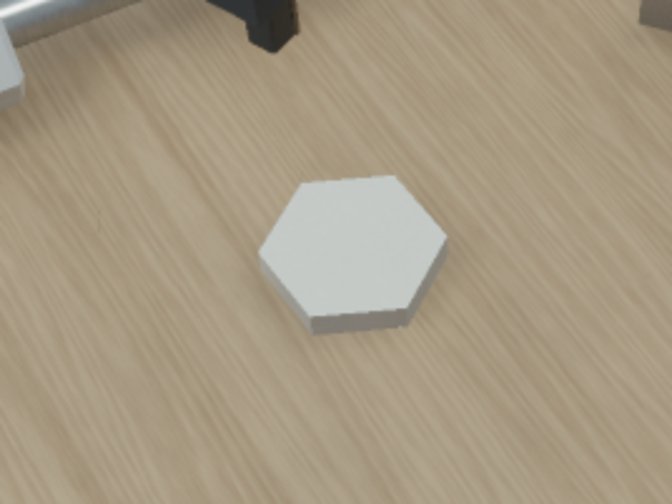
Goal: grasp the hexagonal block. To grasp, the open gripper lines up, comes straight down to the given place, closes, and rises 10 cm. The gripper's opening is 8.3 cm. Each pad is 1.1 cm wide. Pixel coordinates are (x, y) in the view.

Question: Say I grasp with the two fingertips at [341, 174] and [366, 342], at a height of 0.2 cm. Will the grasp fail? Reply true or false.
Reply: false
